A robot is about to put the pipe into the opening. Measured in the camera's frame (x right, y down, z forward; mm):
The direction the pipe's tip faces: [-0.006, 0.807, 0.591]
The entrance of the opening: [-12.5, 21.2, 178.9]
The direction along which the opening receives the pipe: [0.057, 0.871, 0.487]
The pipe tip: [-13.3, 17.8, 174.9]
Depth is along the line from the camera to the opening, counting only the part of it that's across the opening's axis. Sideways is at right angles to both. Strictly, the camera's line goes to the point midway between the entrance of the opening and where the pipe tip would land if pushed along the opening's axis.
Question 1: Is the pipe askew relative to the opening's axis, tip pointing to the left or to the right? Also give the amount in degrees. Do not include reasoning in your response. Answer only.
3 degrees left
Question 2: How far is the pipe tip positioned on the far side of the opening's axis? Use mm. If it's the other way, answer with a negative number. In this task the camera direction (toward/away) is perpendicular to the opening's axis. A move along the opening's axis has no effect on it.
-2
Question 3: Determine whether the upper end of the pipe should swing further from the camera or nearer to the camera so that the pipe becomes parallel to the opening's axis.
Further
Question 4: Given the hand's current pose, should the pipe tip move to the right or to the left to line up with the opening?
Right
